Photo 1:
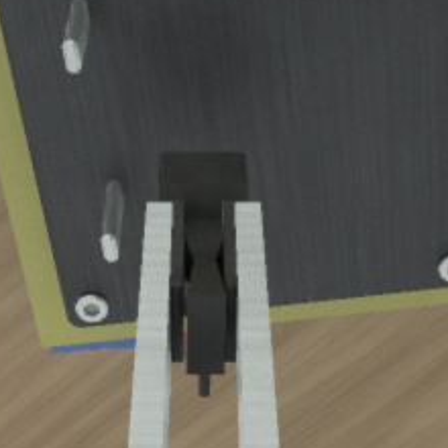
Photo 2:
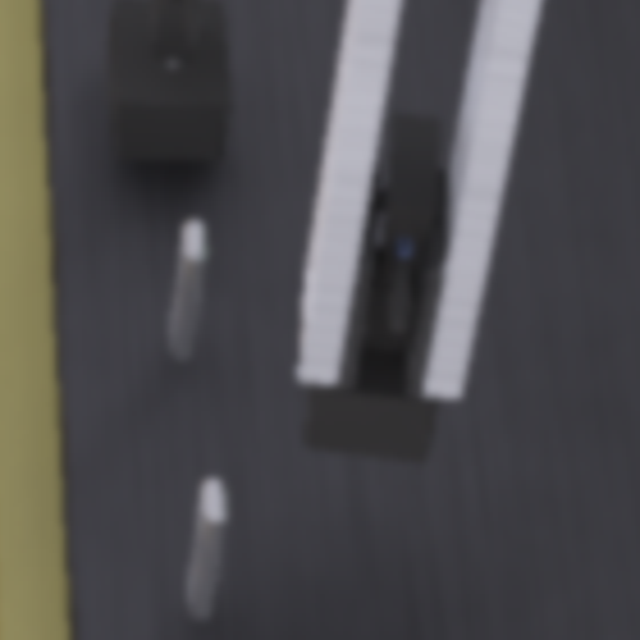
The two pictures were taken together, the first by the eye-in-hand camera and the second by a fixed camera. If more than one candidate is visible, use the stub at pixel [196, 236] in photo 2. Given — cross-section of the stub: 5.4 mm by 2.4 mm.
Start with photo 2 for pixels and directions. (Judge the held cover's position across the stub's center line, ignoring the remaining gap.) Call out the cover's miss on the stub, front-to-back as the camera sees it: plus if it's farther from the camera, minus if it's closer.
-20.4 mm
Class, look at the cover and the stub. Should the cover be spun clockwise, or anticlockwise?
anticlockwise
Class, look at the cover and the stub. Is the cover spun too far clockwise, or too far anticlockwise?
clockwise
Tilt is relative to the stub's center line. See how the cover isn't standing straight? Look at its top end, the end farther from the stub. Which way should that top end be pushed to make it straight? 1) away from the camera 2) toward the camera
2
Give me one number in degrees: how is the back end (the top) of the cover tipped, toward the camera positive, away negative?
-2°
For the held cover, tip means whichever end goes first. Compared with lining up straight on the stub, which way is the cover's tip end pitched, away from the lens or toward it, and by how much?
Toward the lens, 2°
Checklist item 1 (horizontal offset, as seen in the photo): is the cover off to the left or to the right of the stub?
Right
